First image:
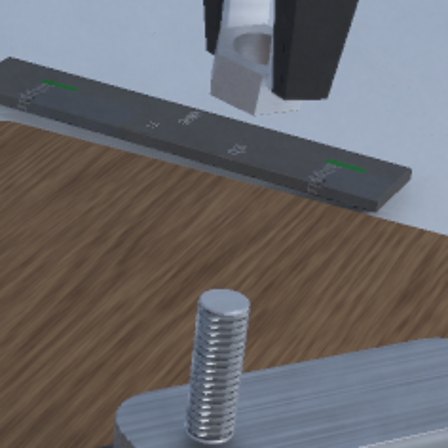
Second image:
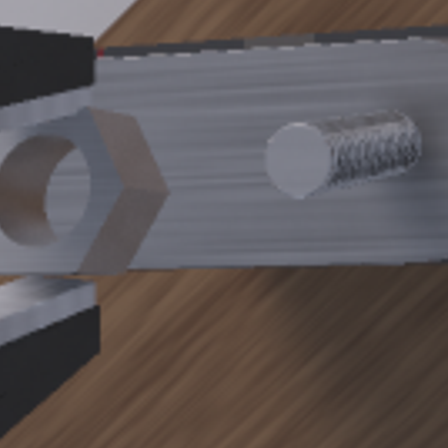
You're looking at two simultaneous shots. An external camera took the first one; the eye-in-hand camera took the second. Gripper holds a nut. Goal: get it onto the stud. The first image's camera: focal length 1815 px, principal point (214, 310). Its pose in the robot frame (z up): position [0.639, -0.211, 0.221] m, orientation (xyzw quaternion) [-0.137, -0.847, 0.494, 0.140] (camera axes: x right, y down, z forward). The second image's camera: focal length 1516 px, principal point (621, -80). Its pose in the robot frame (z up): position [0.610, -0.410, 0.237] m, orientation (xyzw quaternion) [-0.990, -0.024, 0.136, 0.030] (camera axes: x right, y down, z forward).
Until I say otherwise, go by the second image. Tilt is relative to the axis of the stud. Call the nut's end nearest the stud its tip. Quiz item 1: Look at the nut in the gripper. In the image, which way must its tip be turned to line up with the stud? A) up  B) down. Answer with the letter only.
A
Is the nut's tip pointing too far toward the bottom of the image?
Yes
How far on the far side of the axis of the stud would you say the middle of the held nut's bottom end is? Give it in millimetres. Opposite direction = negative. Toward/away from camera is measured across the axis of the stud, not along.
1
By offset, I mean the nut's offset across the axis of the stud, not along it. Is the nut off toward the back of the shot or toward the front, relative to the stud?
Toward the back
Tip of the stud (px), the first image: (224, 300)
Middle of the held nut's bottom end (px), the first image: (255, 90)
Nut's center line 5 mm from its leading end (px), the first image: (261, 60)
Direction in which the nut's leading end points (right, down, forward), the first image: [-0.17, 0.78, 0.60]
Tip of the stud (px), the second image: (297, 160)
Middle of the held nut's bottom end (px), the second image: (92, 196)
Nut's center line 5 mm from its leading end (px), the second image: (54, 191)
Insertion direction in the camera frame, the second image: [0.27, 0.07, 0.96]
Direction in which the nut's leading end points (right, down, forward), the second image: [0.26, 0.24, 0.93]
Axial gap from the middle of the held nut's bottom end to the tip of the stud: 34 mm
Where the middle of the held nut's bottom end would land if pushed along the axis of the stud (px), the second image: (289, 160)
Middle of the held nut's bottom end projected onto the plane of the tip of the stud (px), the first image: (230, 299)
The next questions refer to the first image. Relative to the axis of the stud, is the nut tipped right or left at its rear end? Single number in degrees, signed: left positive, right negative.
-4.8
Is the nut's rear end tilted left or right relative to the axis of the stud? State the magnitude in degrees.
4.8° right
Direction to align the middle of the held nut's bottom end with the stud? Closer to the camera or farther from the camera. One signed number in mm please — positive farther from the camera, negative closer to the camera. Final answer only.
0
